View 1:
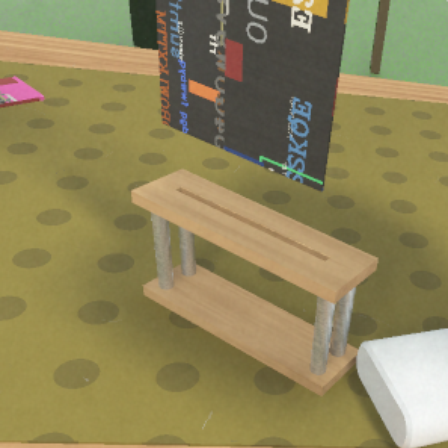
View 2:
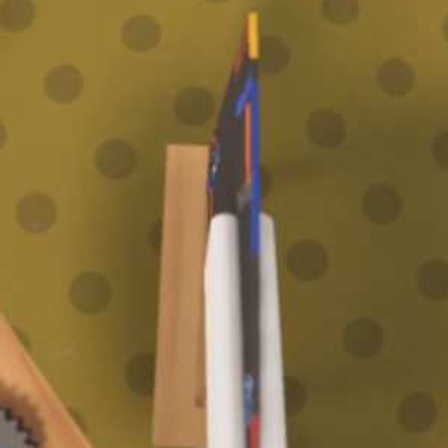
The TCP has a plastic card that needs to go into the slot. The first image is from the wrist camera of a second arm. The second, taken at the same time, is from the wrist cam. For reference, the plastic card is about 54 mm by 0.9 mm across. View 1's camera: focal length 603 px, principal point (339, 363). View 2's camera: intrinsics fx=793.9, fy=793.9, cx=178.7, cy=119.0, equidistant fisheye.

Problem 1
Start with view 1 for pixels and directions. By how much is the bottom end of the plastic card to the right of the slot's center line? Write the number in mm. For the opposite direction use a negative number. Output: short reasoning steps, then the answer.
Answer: Tip at (238, 155), slot at (249, 221)
Gap along the axis ≈ 18.4 mm
Pushed straight in, it lands at (238, 216)
Its miss has a component of 10.4 px to the left
Scale that way ≈ 3.5 px/mm
Offset = 10.4 / 3.5 = 3.0 mm
Answer: -3.0
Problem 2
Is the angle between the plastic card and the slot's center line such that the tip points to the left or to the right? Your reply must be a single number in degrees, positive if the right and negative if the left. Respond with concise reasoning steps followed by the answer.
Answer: Tip at (238, 155)
30 mm back along its center line: (243, 34)
If it were straight, that would be at (239, 33)
The difference has a component of 4.0 px to the right
At about 4.29 px/mm, that's 4.0 / 4.29 = 0.9 mm
Its back end leans asin(0.9 / 30) = 2° that way, so its tip points to the left
Answer: -2
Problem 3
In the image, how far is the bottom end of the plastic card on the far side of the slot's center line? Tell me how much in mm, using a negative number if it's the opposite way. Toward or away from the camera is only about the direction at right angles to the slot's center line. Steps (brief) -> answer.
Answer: Tip at (238, 155), slot at (249, 221)
Gap along the axis ≈ 18.4 mm
Pushed straight in, it lands at (238, 216)
Its miss has a component of 4.3 px further from the camera
Scale that way ≈ 1.77 px/mm
Offset = 4.3 / 1.77 = 2.4 mm
Answer: 2.4
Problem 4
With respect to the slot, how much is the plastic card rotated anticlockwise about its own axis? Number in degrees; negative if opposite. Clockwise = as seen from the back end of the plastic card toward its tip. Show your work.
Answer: Across its tip, its midline runs from (166, 124) to (317, 189)
Matched to the slot, that would run from (169, 124) to (315, 191)
So it's rolled about 2° anticlockwise
Answer: 2
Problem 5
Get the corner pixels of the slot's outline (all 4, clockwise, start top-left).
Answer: (175, 189), (181, 187), (329, 257), (324, 260)
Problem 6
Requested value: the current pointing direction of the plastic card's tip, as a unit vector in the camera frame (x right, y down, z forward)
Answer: [-0.15, 0.73, 0.67]
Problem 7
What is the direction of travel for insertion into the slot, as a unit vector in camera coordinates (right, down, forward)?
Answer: [-0.11, 0.73, 0.67]
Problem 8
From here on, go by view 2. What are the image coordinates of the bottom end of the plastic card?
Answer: (209, 272)
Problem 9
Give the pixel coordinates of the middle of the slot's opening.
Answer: (205, 292)
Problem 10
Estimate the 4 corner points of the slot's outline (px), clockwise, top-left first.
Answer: (206, 180), (215, 180), (205, 406), (195, 406)
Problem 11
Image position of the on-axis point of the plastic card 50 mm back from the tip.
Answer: (228, 259)
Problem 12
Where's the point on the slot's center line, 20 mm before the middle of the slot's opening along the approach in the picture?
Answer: (209, 289)
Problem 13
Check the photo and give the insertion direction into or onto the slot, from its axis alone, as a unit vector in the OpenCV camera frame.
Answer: [-0.01, 0.25, 0.97]
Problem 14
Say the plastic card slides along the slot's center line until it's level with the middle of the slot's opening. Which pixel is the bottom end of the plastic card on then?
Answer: (206, 277)
